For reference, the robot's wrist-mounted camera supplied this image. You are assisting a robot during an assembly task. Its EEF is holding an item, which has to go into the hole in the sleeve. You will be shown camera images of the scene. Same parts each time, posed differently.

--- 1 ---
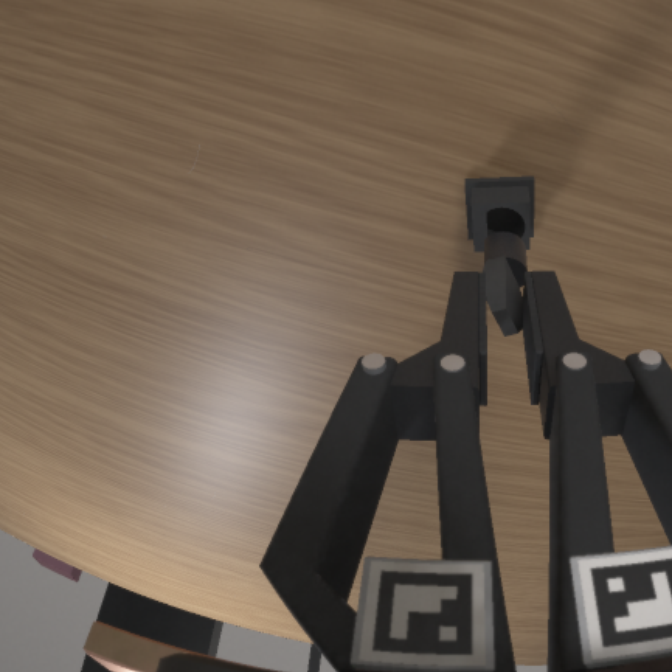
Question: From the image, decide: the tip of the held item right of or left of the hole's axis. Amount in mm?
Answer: 0.0 mm
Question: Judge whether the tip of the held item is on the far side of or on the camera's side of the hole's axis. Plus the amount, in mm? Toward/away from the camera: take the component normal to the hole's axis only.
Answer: 2.4 mm to the far side
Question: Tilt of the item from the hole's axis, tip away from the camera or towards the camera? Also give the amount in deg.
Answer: 4° towards
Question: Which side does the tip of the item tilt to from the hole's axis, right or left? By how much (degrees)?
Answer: 1° right
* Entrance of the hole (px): [501, 227]

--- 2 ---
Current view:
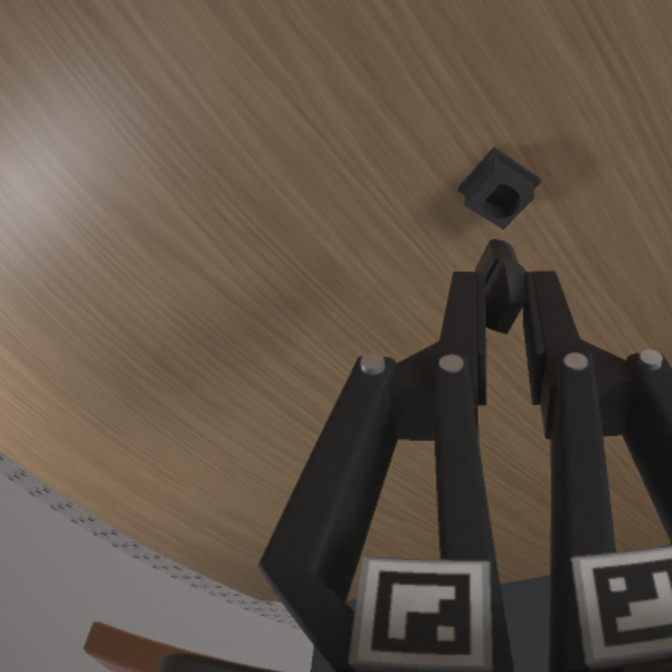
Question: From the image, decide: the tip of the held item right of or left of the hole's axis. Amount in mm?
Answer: 2.1 mm left
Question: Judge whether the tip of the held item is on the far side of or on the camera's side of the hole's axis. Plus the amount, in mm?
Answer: 1.9 mm to the camera's side
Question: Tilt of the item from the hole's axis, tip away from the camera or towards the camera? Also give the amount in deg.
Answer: 9° away
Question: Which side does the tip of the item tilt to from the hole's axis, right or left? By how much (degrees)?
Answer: 7° left
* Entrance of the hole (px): [499, 201]
